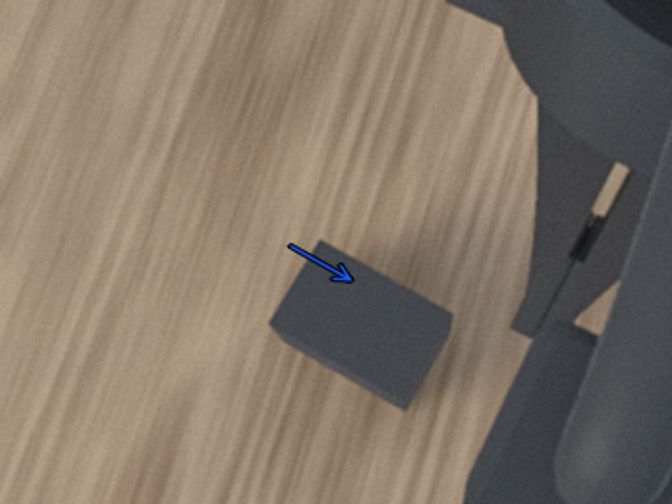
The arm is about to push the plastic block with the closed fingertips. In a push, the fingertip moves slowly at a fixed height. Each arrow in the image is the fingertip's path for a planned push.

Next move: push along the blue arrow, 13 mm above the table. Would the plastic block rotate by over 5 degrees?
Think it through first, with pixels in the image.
The push goes from (290, 246) to (350, 279).
In the image, it goes mostly right.
The center of mass is at (364, 329). Projected to the push's height, it's at (366, 333).
The push's line passes above the center of mass.
Pushing right, above the center of mass, turns it clockwise.
Answer: Yes
